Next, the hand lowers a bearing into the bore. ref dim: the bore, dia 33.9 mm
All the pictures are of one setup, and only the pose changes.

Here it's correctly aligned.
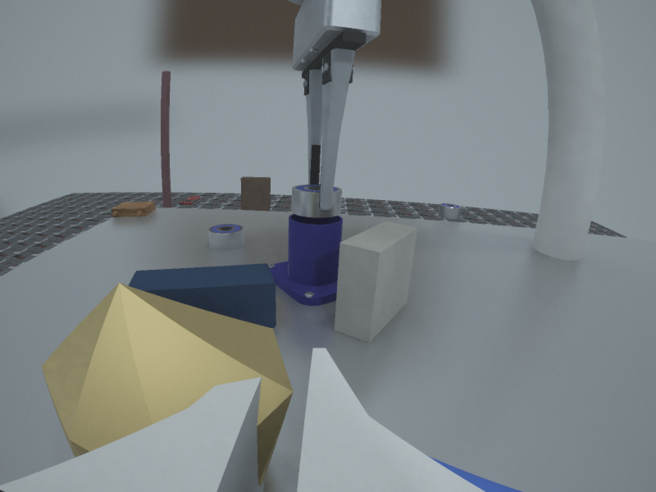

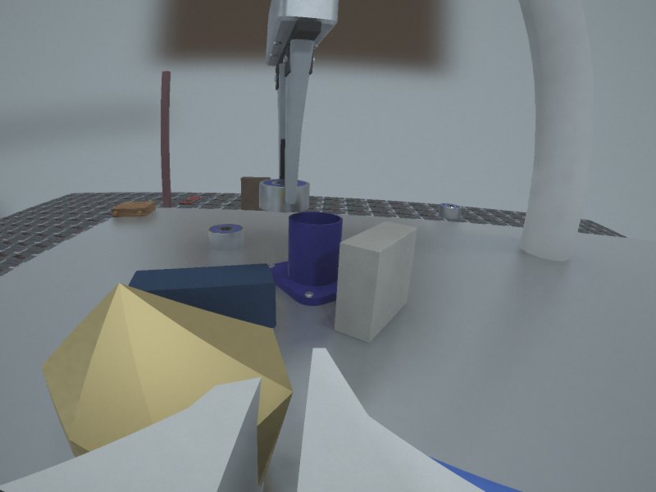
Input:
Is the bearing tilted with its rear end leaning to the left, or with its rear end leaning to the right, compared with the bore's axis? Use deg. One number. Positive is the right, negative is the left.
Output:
1

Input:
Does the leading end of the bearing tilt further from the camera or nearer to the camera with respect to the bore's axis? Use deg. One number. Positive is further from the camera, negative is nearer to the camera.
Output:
1

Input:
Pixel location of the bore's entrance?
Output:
(315, 217)

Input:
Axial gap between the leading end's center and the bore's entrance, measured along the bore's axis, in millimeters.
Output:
7.9 mm

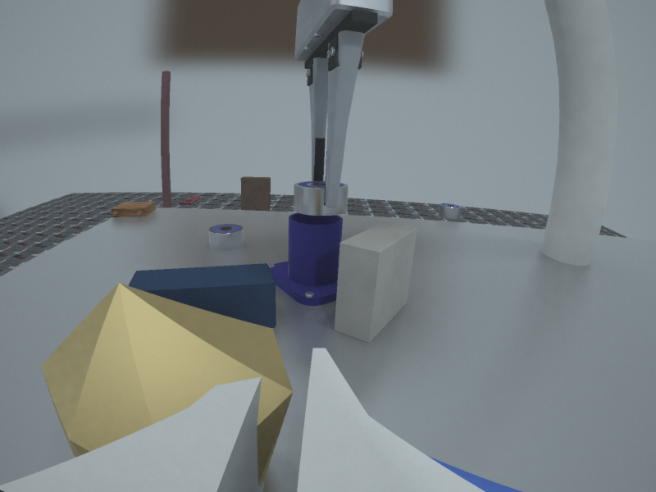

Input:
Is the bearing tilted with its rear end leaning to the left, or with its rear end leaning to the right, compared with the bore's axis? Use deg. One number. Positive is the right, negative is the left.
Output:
-1

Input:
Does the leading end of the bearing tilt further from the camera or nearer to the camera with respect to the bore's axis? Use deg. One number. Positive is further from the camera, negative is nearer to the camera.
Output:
-1

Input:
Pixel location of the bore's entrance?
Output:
(315, 217)

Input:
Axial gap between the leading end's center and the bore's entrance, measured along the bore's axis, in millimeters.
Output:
9.7 mm

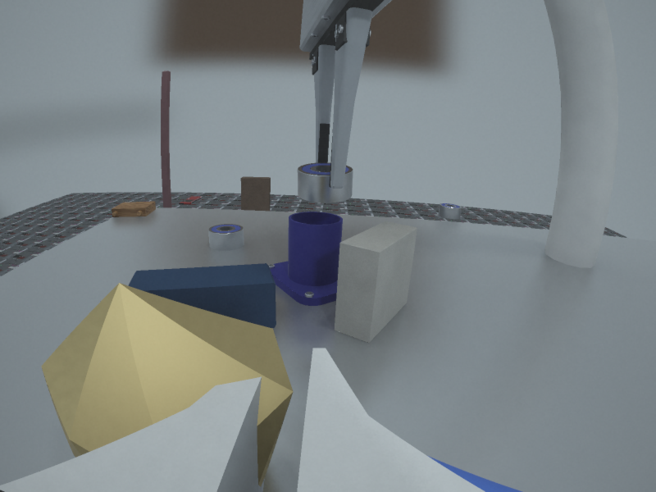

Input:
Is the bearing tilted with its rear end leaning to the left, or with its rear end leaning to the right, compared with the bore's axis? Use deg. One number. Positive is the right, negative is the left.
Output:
-2

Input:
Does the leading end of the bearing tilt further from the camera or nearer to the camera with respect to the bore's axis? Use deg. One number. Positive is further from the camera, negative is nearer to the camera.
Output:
8

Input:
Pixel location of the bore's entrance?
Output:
(315, 217)

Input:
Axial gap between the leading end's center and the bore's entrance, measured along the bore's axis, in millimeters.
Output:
20.3 mm
